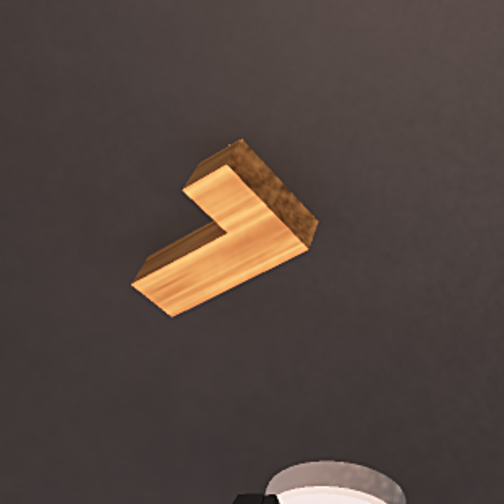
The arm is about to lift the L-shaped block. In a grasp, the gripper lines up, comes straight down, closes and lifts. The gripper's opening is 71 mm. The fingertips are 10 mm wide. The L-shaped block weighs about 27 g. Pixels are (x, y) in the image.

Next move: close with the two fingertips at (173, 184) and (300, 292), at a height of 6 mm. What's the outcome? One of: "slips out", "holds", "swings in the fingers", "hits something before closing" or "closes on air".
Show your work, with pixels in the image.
Way in: clear.
The fingers overlap it by 13 mm from their tips.
Width at the pads: 22 mm
Once gripped, the pads press on it head-on.
Weight: about 27 g
Center of mass: (227, 238), 5 mm horizontally from the middle of where it's gripped
The pads can hold that.
Answer: holds
